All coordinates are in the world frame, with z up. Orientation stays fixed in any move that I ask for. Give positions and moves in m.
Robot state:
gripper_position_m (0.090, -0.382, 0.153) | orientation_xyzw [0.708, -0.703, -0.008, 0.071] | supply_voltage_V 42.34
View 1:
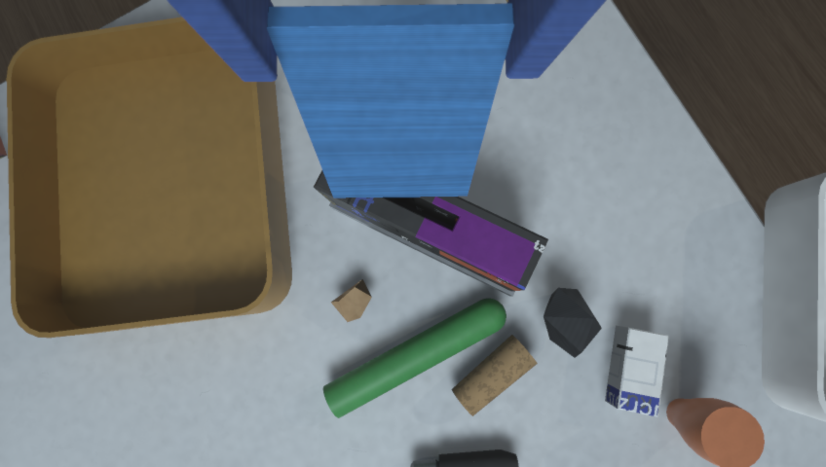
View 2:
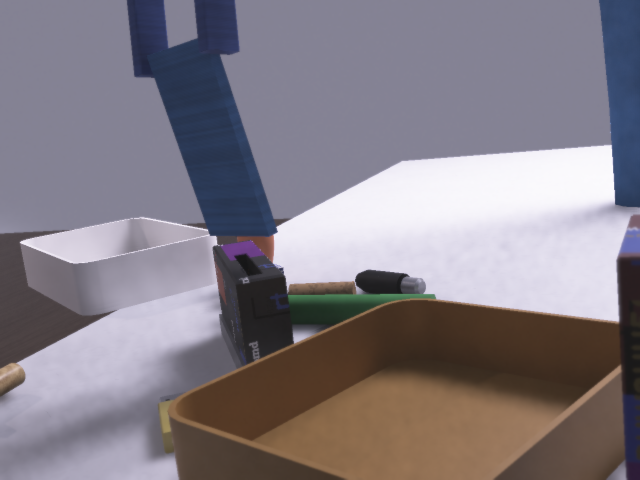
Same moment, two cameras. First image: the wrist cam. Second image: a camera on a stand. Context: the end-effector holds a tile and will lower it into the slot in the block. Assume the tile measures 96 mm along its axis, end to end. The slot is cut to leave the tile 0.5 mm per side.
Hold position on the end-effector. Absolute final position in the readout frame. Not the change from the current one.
(0.090, -0.382, 0.153)
